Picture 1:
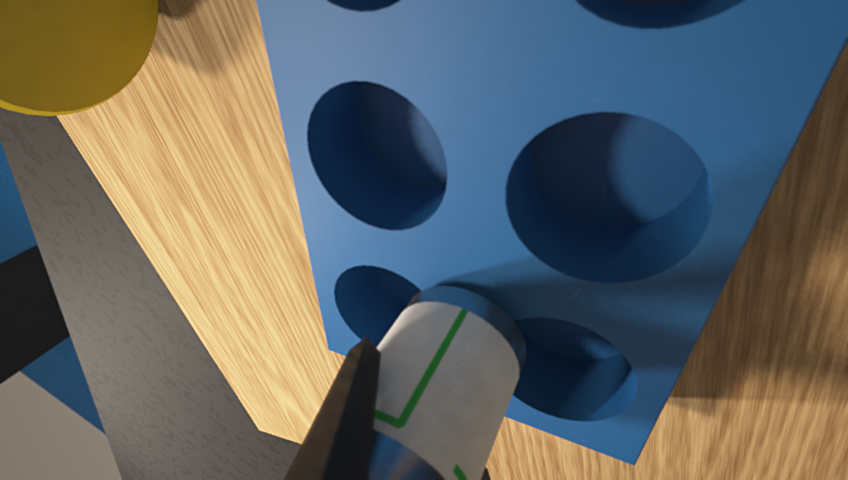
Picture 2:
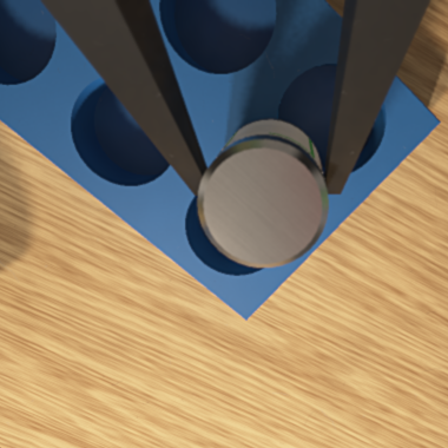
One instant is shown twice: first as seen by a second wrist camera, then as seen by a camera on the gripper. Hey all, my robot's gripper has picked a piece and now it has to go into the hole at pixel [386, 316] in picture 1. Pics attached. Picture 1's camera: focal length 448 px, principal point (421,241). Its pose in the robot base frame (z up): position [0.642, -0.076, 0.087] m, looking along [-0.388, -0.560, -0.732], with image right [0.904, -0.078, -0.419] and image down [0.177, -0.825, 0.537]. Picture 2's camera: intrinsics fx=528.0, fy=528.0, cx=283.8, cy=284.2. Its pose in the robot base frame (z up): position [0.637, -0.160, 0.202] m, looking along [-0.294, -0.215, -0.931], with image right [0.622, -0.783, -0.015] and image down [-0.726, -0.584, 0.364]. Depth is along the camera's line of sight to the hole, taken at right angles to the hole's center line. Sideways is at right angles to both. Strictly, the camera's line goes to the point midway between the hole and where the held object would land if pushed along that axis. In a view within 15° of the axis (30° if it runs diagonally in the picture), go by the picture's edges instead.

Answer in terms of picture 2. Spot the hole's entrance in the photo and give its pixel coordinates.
(235,228)
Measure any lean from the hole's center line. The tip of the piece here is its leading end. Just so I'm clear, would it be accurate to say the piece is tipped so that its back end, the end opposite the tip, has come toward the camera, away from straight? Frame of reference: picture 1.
No
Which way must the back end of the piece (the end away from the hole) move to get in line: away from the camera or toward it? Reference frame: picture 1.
Toward it
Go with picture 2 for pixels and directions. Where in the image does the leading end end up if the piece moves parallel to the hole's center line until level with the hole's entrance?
(271,167)
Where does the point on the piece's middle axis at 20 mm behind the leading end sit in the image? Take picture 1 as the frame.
(437,383)
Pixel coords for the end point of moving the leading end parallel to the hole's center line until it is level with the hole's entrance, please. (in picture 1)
(466,329)
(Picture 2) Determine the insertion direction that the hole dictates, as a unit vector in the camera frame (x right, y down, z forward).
[0.02, -0.36, 0.93]
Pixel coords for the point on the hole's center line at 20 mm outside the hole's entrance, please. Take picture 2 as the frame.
(230,242)
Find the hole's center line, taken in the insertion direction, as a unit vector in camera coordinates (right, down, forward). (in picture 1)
[0.42, -0.54, 0.73]
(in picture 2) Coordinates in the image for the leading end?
(271,168)
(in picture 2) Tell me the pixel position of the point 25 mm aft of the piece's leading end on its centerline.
(268,182)
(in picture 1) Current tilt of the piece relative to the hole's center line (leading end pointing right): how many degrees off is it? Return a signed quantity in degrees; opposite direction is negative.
0.9
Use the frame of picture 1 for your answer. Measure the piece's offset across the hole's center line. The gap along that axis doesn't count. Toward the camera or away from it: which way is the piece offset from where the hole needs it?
Toward
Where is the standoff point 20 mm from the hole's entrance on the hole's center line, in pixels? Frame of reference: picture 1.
(354,361)
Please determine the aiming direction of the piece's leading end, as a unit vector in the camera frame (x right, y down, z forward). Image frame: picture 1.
[0.44, -0.55, 0.71]
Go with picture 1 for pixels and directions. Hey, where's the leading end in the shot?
(466,331)
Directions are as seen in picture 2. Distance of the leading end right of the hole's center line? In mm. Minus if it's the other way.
14.4
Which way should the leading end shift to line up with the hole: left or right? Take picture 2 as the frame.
Left
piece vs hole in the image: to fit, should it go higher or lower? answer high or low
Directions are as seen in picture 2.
low
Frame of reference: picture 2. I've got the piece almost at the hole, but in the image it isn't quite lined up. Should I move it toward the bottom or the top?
bottom
